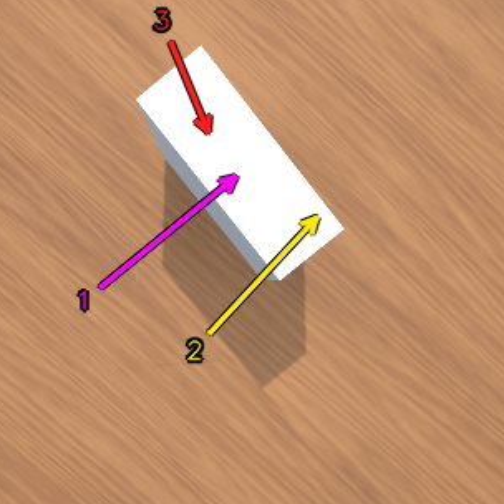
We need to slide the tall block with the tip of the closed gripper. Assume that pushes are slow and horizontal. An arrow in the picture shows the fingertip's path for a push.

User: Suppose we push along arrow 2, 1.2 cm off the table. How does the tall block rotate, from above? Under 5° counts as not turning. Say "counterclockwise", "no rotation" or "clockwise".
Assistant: counterclockwise
